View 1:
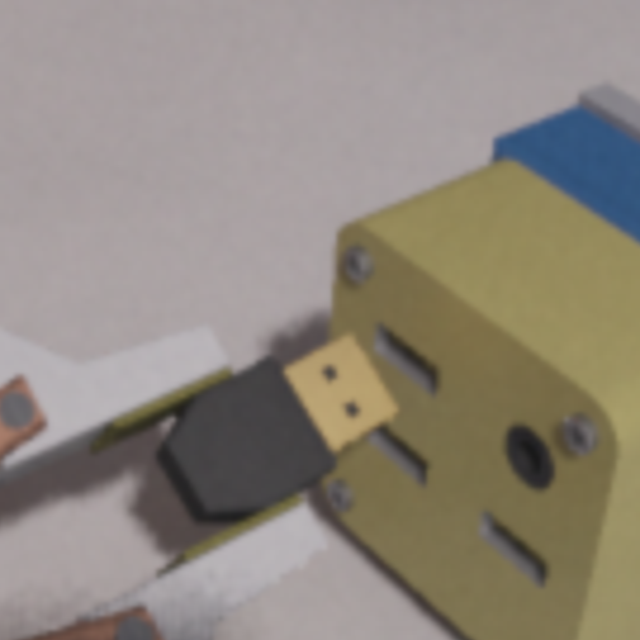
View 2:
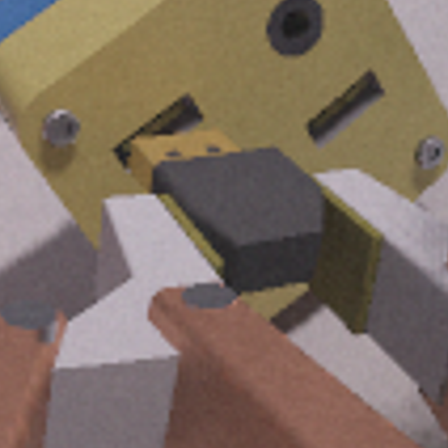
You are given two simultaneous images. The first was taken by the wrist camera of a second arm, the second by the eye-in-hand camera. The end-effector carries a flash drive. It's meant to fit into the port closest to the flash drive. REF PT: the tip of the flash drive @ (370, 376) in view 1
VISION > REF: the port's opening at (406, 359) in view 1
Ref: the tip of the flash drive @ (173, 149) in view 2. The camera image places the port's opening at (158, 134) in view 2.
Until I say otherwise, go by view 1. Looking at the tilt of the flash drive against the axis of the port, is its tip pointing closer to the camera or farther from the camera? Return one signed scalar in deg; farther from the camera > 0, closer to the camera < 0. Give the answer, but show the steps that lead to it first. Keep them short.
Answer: If it were straight, the flash drive would be seen about 58° from end-on
It's seen about 63° from end-on
Its tail end leans 63 - 58 = 5° farther from the camera, so its tip points closer to the camera
Answer: -5
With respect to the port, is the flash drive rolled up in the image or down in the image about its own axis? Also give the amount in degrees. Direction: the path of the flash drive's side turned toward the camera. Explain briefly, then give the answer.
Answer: Across its tip, its midline runs from (345, 336) to (395, 416)
Matched to the port, that would run from (340, 351) to (400, 401)
So it's rolled about 35° down in the image
Answer: Down, 35°
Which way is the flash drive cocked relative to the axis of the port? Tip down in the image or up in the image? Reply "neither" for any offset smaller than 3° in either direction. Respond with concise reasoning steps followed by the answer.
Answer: Tip at (370, 376)
20 mm back along its center line: (242, 448)
If it were straight, that would be at (243, 436)
The difference has a component of 11.3 px down in the image
At about 8.21 px/mm, that's 11.3 / 8.21 = 1.4 mm
Its tail end leans asin(1.4 / 20) = 4° that way, so its tip points up in the image
Answer: Up
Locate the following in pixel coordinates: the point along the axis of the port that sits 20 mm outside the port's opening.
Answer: (282, 417)
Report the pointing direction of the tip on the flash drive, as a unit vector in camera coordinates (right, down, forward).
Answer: [0.82, -0.43, 0.37]
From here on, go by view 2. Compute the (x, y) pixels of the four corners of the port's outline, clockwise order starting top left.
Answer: (111, 149), (187, 91), (205, 118), (129, 175)
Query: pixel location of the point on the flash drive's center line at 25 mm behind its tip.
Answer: (259, 244)
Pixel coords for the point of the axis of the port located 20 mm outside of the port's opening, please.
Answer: (213, 189)
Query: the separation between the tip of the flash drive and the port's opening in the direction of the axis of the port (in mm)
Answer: 6.0 mm
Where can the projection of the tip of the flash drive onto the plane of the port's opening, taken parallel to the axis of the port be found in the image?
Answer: (158, 134)
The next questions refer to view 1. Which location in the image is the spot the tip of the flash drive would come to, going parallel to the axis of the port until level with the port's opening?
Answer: (406, 359)
